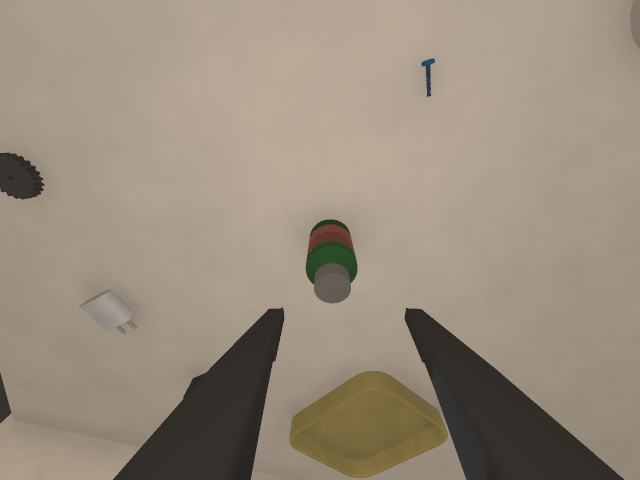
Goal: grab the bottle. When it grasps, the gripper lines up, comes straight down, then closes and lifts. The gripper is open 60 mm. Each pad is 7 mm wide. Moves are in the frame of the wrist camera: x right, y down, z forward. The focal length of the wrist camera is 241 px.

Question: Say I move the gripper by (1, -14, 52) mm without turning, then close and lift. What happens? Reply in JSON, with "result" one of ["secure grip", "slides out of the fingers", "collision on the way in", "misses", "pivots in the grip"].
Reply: {"result": "misses"}

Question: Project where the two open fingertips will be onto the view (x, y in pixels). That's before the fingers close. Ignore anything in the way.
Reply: (296, 271) and (380, 271)

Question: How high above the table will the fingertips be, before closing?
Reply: 92 mm

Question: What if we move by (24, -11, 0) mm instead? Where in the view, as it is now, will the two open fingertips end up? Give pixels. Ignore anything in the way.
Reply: (331, 289) and (453, 289)

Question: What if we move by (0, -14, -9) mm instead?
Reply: (281, 287) and (412, 287)

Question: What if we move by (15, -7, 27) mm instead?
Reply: (315, 288) and (414, 288)

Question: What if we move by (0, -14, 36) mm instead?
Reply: (292, 273) and (385, 273)

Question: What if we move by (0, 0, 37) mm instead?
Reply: (292, 295) and (384, 295)

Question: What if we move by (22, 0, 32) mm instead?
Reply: (326, 297) and (422, 297)

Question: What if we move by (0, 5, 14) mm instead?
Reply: (287, 314) and (396, 314)

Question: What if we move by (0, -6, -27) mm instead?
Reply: (273, 318) and (429, 319)
